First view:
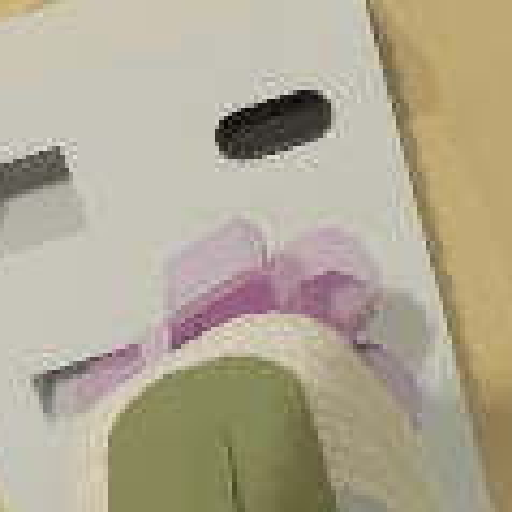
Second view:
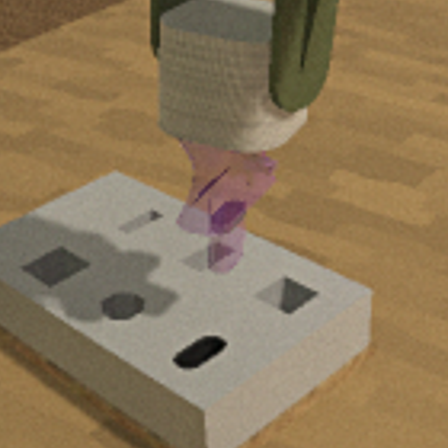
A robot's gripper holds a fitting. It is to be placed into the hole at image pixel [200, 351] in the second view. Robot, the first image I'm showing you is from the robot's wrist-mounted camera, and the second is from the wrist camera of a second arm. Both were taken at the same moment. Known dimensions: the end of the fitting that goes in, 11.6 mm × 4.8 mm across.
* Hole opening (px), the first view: [274, 126]
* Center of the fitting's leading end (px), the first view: [211, 253]
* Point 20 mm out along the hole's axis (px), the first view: [311, 222]
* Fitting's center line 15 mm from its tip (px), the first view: [226, 337]
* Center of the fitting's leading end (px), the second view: [225, 261]
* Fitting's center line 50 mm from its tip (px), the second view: [237, 42]
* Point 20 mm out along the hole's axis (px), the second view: [195, 276]
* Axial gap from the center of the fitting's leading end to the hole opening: 0.0179 m
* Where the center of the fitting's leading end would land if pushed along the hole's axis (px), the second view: [228, 327]
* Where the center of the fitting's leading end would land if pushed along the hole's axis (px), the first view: [187, 165]
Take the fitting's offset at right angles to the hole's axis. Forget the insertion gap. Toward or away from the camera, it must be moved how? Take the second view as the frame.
Toward the camera
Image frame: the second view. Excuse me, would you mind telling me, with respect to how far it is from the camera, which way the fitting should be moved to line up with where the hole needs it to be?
Nearer the camera
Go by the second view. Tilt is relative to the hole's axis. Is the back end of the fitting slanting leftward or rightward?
It slants rightward.
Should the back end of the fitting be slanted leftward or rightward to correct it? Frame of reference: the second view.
It should be slanted leftward.
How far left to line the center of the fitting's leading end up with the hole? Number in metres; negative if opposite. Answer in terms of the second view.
0.0067
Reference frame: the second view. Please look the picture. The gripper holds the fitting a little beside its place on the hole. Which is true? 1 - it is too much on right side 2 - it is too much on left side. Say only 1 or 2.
1
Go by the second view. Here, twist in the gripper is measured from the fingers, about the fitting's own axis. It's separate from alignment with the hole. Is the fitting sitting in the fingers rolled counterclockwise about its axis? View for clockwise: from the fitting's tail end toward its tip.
Yes
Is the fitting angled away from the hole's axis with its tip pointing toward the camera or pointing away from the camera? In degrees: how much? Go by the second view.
0°
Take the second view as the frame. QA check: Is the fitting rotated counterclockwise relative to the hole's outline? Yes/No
Yes
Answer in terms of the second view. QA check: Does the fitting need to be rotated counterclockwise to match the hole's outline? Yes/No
No
